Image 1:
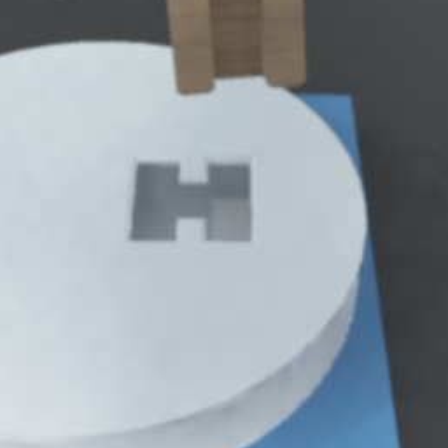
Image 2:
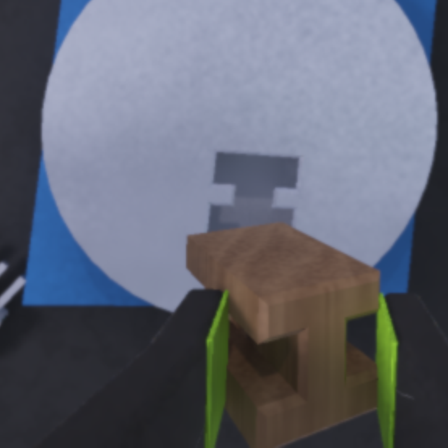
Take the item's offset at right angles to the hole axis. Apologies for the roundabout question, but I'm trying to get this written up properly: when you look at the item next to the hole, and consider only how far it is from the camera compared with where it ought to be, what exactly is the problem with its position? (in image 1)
It's too close to the camera
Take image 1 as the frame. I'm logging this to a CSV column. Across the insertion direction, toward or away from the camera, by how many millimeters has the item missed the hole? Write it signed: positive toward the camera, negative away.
8
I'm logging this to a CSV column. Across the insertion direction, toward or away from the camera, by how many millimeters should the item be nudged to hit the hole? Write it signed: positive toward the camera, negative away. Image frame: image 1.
-8
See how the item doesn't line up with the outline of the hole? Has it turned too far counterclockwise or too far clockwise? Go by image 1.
counterclockwise
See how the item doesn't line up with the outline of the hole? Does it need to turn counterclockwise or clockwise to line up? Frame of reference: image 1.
clockwise
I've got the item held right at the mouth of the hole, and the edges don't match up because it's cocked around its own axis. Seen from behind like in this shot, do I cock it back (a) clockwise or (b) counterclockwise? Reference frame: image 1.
a
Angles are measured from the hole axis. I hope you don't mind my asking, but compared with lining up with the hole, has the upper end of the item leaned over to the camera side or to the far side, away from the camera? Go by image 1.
Far side
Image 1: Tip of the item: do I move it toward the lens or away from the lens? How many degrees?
Away from the lens, 18°
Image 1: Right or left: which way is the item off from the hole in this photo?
It's off to the right.
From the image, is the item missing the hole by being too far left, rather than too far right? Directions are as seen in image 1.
No
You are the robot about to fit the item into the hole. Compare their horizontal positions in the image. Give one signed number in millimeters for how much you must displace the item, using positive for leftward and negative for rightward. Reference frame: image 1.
+9 mm
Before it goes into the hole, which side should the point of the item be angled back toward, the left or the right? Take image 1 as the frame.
It should be angled back toward the left.
